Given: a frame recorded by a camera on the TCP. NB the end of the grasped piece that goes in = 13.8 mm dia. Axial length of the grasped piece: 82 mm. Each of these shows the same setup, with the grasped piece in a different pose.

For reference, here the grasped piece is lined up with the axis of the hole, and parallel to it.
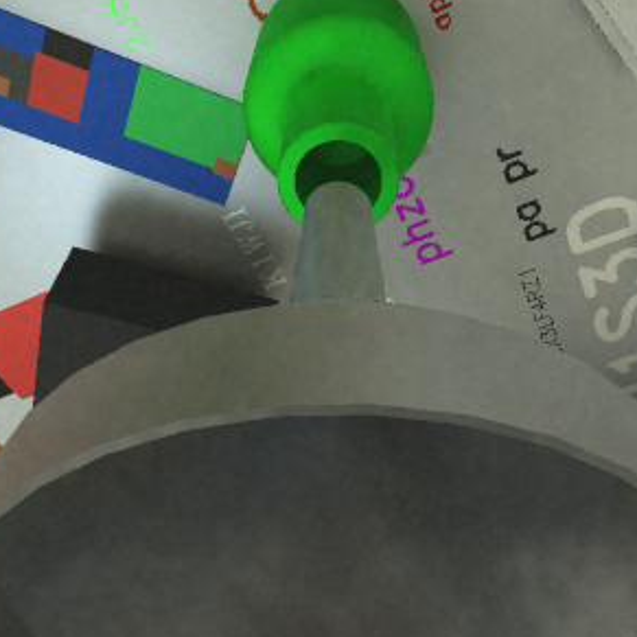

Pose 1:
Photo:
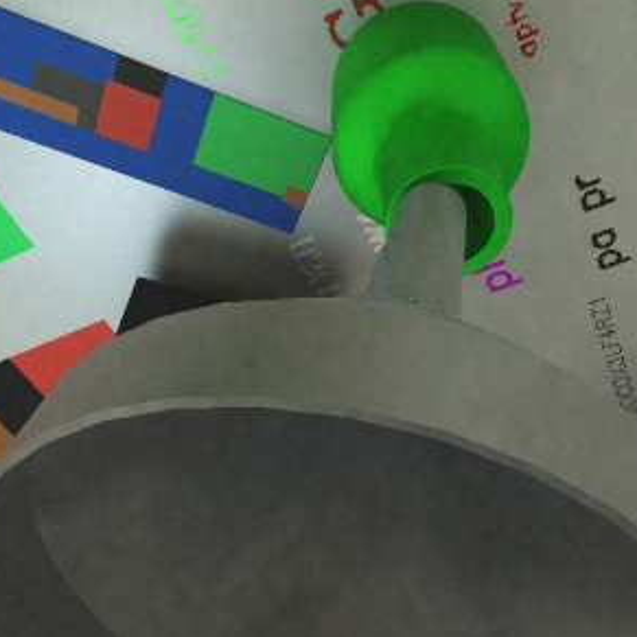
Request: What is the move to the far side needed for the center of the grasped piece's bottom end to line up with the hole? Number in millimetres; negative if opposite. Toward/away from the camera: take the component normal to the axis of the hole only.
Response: 4.4
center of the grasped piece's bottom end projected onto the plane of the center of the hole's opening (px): [430, 206]
